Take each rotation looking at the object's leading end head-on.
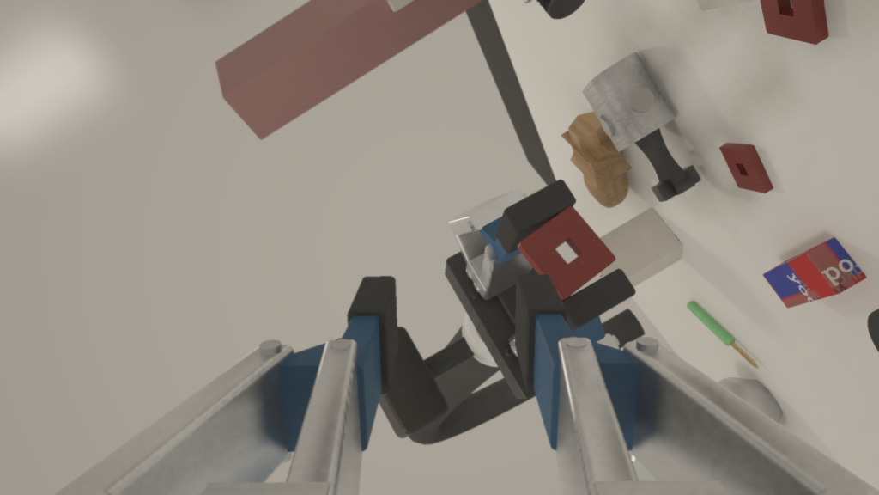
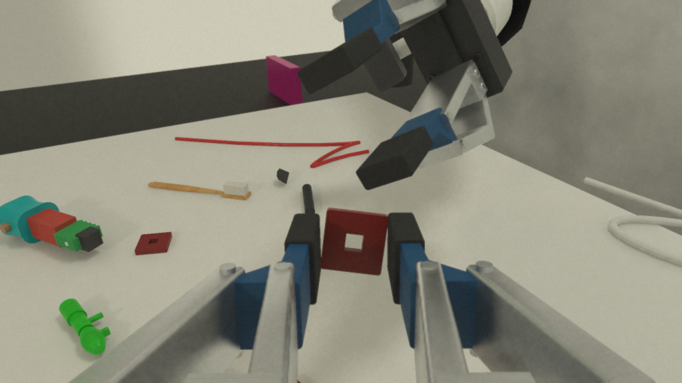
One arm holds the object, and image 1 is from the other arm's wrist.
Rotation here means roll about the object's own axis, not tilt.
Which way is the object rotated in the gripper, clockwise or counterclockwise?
Counterclockwise
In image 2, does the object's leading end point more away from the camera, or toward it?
Away
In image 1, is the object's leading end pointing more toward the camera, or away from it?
Toward
